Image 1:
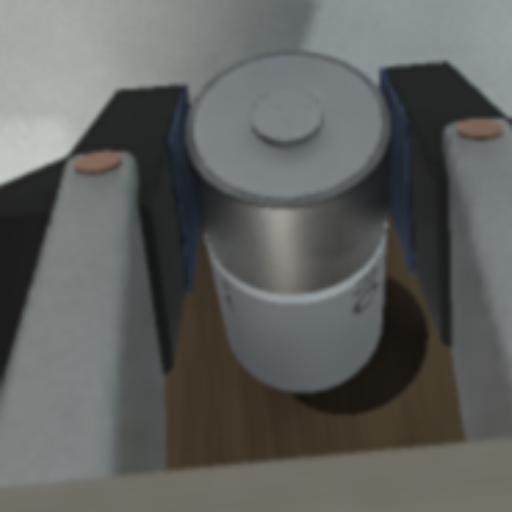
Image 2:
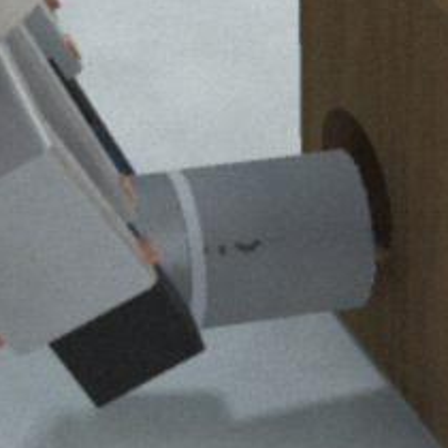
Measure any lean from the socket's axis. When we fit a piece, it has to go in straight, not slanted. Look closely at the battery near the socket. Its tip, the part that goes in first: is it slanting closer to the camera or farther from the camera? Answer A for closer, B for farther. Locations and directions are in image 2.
A
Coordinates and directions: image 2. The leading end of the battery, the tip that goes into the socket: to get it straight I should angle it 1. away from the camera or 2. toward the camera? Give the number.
1
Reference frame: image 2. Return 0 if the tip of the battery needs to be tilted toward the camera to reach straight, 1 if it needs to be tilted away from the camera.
1
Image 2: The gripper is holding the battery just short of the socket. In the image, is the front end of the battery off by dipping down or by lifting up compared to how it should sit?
down
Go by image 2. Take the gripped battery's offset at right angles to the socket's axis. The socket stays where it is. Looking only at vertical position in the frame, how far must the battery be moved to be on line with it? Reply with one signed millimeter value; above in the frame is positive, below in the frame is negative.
+6 mm
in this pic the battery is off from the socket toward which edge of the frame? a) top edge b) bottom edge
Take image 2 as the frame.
b
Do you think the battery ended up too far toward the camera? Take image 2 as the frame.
Yes
